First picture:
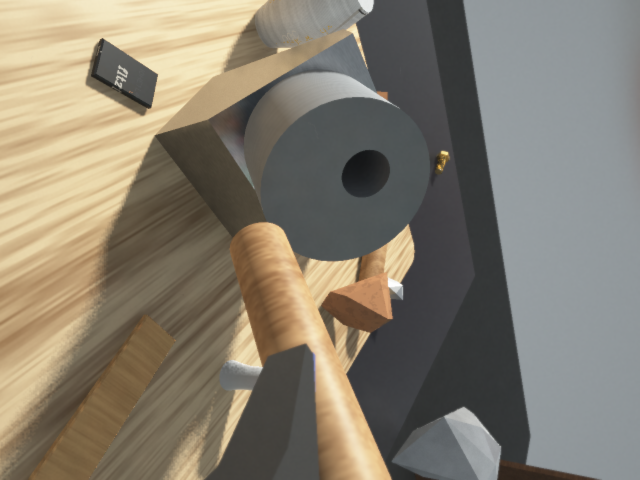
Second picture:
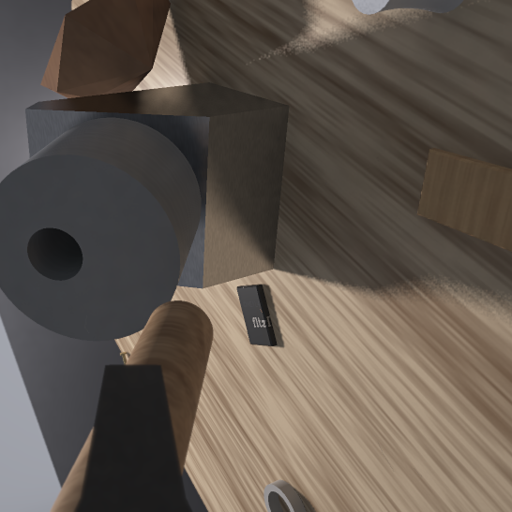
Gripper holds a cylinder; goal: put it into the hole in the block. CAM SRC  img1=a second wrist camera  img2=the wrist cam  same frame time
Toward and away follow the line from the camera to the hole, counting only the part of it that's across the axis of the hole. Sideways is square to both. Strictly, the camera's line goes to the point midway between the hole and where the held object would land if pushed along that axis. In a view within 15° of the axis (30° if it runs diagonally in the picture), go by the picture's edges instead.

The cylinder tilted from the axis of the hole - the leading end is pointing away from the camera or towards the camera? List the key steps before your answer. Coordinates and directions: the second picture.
If it were straight, the cylinder would be seen about 36° from end-on
It's seen about 26° from end-on
Its rear end leans 36 - 26 = 10° towards the camera, so its leading end points away from the camera
Answer: Away
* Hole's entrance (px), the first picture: x=366, y=174
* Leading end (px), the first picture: x=258, y=245
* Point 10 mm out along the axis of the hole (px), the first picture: x=376, y=186
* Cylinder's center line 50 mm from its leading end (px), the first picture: x=308, y=386
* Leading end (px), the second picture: x=179, y=331
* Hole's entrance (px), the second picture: x=54, y=254
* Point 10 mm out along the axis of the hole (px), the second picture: x=42, y=270
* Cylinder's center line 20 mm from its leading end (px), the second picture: x=167, y=367
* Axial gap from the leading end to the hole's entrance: 19.0 mm
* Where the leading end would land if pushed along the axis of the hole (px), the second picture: x=191, y=295
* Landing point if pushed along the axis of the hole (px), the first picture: x=249, y=216
